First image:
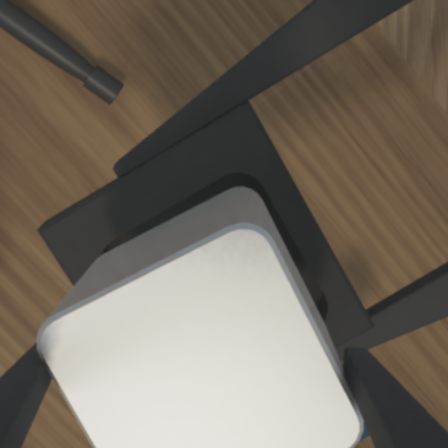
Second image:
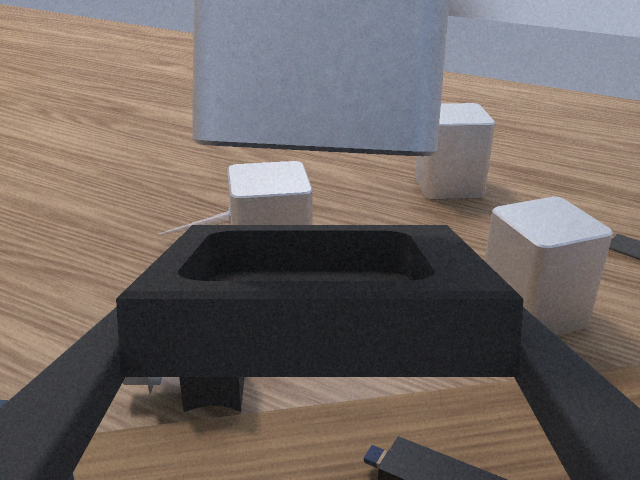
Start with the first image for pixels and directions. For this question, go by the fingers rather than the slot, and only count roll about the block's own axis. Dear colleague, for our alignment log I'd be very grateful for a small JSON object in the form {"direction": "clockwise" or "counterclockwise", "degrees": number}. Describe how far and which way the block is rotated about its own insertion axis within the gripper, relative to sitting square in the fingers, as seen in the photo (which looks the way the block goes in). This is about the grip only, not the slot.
{"direction": "counterclockwise", "degrees": 28}
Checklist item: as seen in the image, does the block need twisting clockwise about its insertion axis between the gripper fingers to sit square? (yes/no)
Yes
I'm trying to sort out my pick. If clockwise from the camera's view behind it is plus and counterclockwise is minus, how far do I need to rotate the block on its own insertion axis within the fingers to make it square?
28°
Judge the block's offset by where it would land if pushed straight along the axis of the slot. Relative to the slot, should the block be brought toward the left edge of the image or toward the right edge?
It should be brought toward the right edge.
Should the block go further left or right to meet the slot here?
right
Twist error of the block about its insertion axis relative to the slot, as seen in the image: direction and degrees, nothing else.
clockwise 3°
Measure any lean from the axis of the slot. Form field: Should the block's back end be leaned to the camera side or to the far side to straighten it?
The back end should be leaned 2° to the far side.
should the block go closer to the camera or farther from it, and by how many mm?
farther from the camera, 2 mm
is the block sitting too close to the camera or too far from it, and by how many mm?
too close to the camera, 2 mm
